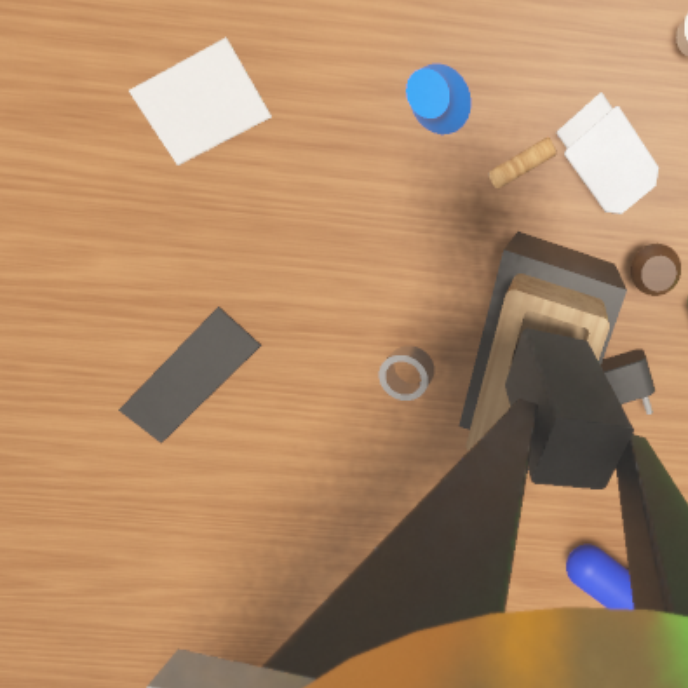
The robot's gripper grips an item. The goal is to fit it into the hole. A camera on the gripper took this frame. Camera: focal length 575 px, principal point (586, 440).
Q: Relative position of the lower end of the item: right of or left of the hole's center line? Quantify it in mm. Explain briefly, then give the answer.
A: Tip at (546, 364), hole at (548, 350)
Gap along the axis ≈ 20.2 mm
Pushed straight in, it lands at (548, 348)
Its miss has a component of 0.8 px left
Scale that way ≈ 2.51 px/mm
Offset = 0.8 / 2.51 = 0.3 mm
Answer: 0.3 mm left
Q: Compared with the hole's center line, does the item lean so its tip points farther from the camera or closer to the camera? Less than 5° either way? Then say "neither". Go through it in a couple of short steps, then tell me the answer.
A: Tip at (546, 364)
50 mm back along its center line: (580, 451)
If it were straight, that would be at (540, 419)
The difference has a component of 32.3 px farther from the camera
At about 3.06 px/mm, that's 32.3 / 3.06 = 10.6 mm
Its rear end leans asin(10.6 / 50) = 12° that way, so its tip points closer to the camera
Answer: Closer
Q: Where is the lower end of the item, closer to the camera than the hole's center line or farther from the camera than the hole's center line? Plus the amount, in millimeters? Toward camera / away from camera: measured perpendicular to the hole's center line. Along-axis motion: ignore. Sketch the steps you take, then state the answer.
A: Tip at (546, 364), hole at (548, 350)
Gap along the axis ≈ 20.2 mm
Pushed straight in, it lands at (548, 348)
Its miss has a component of 2.1 px closer to the camera
Scale that way ≈ 2.42 px/mm
Offset = 2.1 / 2.42 = 0.9 mm
Answer: 0.9 mm closer
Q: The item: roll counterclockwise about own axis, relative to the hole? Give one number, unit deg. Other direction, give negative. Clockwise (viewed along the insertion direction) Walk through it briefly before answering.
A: Across its tip, its midline runs from (513, 358) to (578, 370)
Matched to the hole, that would run from (512, 358) to (578, 370)
So it's rolled about 1° clockwise
Answer: -1
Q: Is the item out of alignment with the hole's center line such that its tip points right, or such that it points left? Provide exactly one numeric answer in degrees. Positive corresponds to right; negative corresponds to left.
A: -15
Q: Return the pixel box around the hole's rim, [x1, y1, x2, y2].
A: [508, 309, 590, 390]
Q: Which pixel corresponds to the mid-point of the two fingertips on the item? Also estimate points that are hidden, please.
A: (577, 433)
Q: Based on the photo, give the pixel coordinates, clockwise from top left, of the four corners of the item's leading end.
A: (523, 326), (590, 341), (566, 398), (503, 387)
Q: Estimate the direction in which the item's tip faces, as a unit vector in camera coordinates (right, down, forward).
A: [-0.26, -0.63, 0.74]
